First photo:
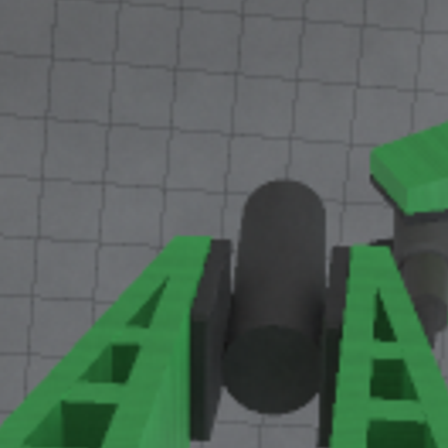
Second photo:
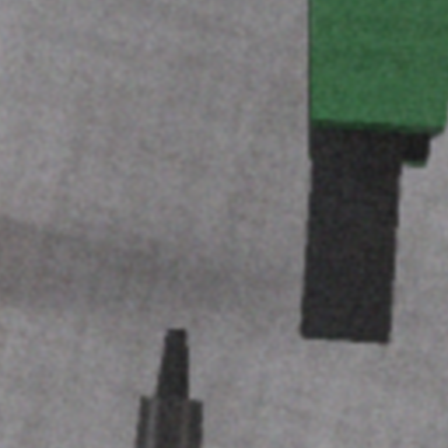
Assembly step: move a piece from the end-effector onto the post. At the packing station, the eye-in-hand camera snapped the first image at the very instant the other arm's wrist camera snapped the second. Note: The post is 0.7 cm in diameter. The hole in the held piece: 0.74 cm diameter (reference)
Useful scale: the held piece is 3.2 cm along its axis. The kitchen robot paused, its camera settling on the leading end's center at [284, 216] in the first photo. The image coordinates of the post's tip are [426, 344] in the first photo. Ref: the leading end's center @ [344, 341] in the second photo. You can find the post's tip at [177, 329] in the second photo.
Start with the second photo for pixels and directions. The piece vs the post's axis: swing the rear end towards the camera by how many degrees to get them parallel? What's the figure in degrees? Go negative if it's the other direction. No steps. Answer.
-4
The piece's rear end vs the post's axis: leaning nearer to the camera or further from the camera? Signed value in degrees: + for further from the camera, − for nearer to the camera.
-4
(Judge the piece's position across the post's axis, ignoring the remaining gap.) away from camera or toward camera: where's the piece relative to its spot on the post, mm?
away from camera, 17.9 mm
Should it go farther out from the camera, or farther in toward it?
Farther in toward the camera, 17.9 mm.
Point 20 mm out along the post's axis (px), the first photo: [427, 443]
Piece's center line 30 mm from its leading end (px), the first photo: [274, 356]
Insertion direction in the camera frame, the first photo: [0.03, -0.34, 0.94]
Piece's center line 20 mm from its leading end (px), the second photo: [356, 162]
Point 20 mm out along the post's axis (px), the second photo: [191, 129]
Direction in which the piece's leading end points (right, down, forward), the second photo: [-0.07, 1.00, -0.01]
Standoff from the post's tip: 1.3 mm
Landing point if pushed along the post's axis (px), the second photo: [343, 352]
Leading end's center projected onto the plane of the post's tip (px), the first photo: [285, 212]
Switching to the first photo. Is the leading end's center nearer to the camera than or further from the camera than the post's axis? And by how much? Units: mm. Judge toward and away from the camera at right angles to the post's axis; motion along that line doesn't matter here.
Nearer, 16.5 mm
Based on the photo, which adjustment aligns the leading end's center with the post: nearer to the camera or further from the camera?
Further
